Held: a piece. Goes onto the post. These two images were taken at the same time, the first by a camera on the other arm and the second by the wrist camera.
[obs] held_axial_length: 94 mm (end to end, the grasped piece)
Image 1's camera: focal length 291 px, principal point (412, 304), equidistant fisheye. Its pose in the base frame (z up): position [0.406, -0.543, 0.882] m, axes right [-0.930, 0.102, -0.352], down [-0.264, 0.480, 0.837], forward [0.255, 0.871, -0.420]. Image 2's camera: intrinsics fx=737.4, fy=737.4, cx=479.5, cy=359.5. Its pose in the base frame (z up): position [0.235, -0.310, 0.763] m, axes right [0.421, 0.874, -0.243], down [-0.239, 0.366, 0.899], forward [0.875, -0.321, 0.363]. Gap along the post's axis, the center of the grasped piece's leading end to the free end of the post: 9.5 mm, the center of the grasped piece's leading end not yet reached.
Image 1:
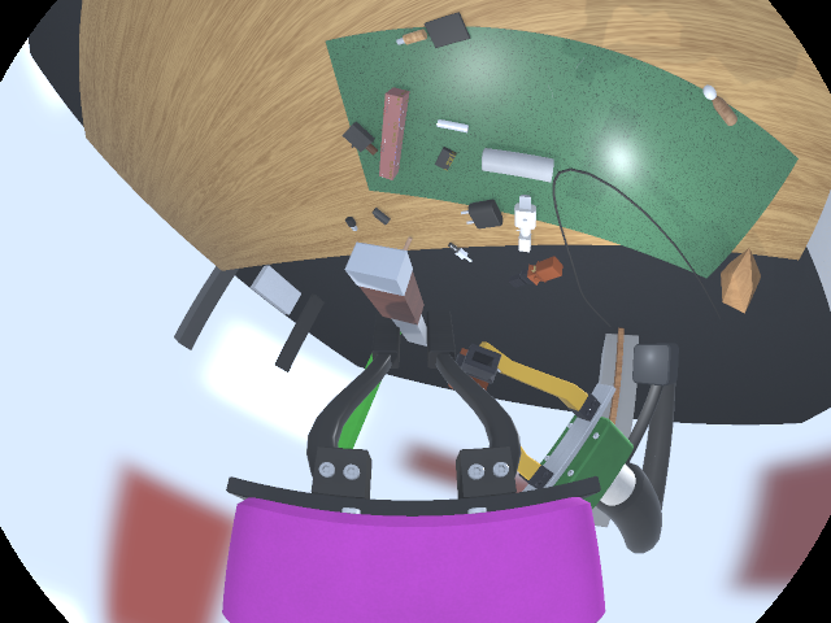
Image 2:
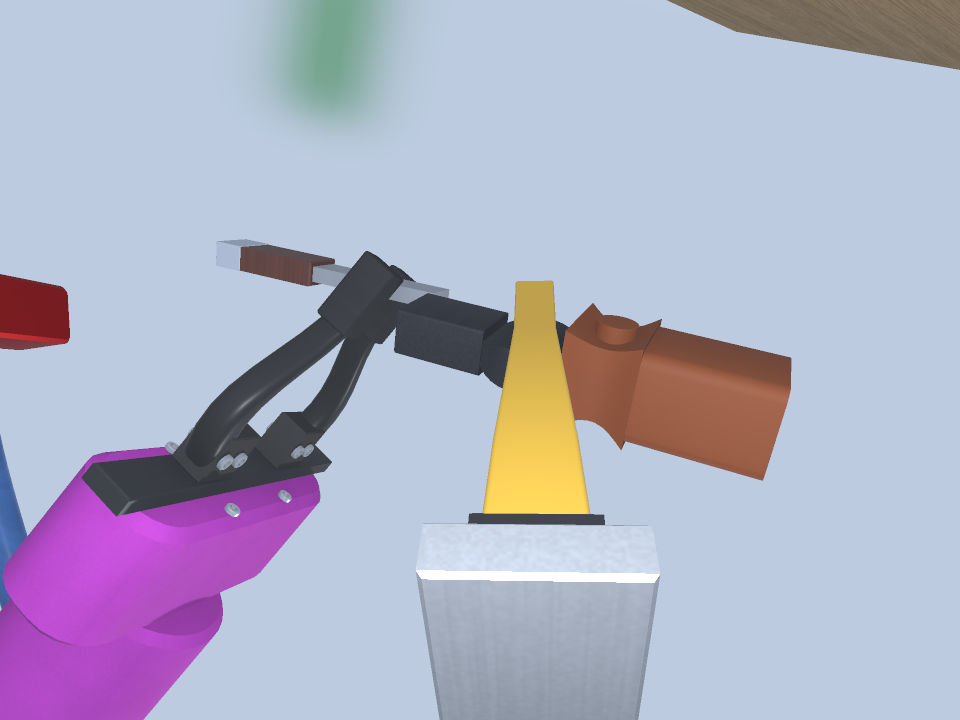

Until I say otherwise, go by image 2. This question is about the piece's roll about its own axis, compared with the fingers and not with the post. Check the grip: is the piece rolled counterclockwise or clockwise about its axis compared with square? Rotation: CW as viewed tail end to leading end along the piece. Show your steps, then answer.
Across its leading end, its midline runs from (409, 343) to (413, 300)
Square in the fingers, that would run from (412, 340) to (410, 302)
So it's rolled about 17° clockwise
Final answer: clockwise
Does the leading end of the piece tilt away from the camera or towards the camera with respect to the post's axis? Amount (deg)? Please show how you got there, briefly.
If it were straight, the piece would be seen about 62° from end-on
It's seen about 67° from end-on
Its tail end leans 67 - 62 = 5° away from the camera, so its leading end points towards the camera
Final answer: towards, 5°
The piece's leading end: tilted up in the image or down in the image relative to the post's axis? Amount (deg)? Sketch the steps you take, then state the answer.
Leading end at (411, 321)
50 mm back along its center line: (592, 369)
If it were straight, that would be at (590, 365)
The difference has a component of 3.8 px down in the image
At about 4.1 px/mm, that's 3.8 / 4.1 = 0.9 mm
Its tail end leans asin(0.9 / 50) = 1° that way, so its leading end points up in the image
Final answer: up, 1°
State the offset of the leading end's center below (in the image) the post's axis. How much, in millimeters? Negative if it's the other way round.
+8.3
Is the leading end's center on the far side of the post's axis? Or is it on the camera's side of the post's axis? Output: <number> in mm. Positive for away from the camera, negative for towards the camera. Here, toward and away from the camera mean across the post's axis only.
-34.0
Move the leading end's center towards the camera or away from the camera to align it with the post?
away
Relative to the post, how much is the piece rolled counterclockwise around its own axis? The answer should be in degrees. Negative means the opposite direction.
+6
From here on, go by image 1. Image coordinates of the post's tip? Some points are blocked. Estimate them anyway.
(419, 339)
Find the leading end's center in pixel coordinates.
(483, 358)
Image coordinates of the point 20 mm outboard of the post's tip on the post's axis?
(423, 347)
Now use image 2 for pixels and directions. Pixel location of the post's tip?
(440, 299)
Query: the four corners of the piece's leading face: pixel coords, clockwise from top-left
(397, 308), (428, 292), (423, 333), (393, 353)
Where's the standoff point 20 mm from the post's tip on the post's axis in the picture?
(498, 312)
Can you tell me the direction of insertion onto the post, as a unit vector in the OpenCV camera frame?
[-0.90, -0.23, 0.37]
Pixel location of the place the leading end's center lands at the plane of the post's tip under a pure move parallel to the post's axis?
(380, 314)
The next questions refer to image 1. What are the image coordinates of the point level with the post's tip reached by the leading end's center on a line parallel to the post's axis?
(484, 355)
